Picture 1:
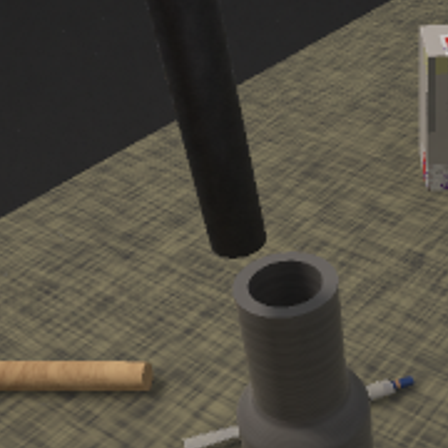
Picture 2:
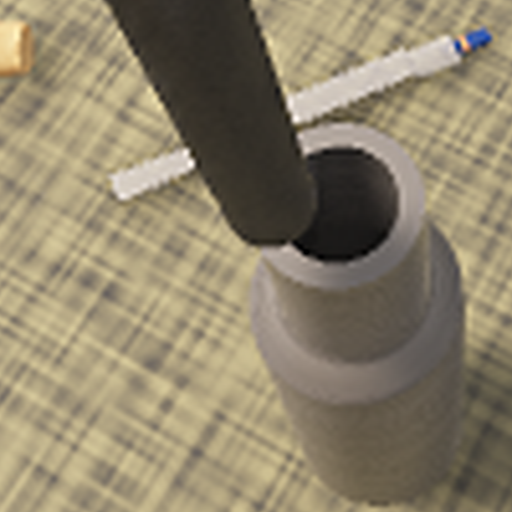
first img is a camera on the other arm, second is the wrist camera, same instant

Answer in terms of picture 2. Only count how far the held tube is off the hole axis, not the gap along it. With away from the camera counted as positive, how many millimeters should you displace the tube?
3 mm
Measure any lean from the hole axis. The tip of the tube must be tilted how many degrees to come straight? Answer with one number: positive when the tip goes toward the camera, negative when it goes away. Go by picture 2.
+3°
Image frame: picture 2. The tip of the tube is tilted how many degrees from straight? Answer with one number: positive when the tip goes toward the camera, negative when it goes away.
-3°
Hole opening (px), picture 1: (285, 283)
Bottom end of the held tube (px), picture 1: (238, 240)
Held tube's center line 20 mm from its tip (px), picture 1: (217, 151)
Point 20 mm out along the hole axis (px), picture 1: (273, 202)
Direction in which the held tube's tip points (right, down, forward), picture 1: [0.04, 0.73, 0.69]
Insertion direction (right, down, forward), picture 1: [0.02, 0.77, 0.64]
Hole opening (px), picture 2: (338, 203)
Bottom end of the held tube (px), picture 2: (270, 203)
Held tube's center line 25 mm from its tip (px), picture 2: (238, 128)
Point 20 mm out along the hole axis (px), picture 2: (325, 140)
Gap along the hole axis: 15 mm
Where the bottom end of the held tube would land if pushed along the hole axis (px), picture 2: (284, 245)
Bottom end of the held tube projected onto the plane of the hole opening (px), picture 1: (249, 299)
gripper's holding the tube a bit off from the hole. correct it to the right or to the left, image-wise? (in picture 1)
to the right
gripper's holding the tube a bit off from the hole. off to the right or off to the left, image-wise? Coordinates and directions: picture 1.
to the left
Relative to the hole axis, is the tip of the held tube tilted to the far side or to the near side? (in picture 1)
Far side
